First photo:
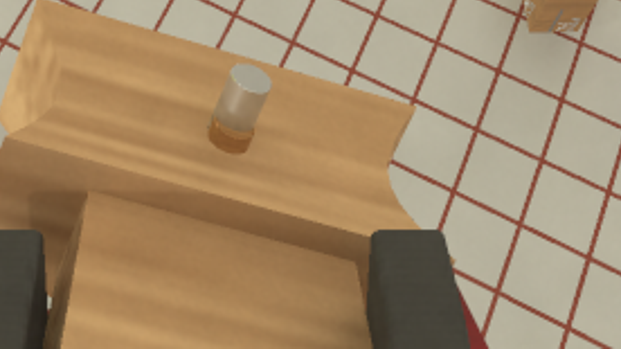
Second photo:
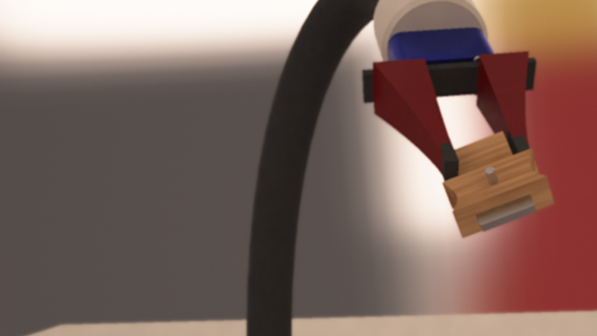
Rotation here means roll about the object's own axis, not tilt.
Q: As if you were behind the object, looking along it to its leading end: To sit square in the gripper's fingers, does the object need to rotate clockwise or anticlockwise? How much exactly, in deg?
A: 19.0° anticlockwise
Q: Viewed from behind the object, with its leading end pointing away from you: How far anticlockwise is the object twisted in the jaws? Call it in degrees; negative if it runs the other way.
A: -19.0
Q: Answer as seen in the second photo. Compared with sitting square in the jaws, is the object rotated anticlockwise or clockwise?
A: Anticlockwise
